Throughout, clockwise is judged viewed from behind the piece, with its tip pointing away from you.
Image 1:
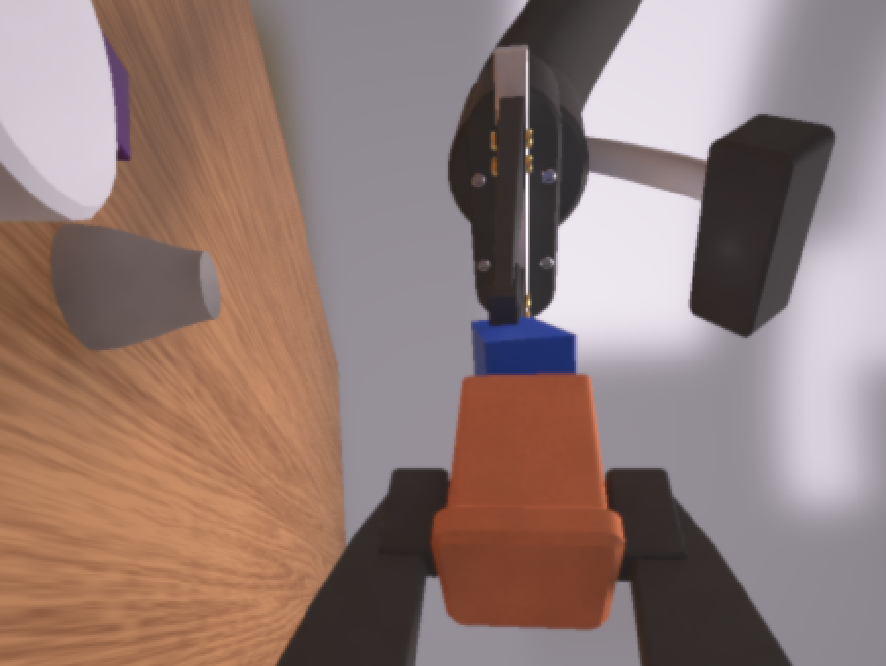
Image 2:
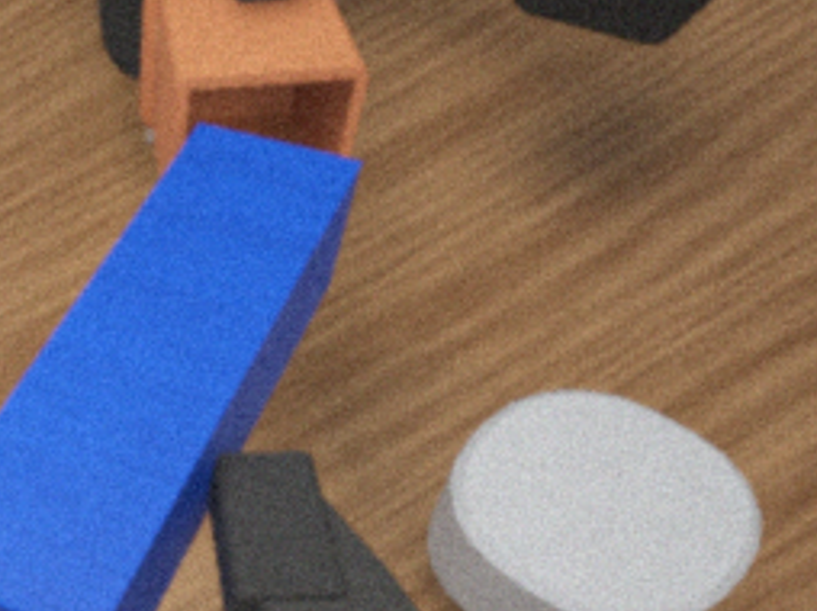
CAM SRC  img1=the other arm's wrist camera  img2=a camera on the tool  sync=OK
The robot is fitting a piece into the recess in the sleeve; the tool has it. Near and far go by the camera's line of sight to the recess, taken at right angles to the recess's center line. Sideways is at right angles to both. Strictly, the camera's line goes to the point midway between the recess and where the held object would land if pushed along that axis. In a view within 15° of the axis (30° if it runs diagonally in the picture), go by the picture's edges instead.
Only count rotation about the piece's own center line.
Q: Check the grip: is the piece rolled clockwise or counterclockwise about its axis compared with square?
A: counterclockwise
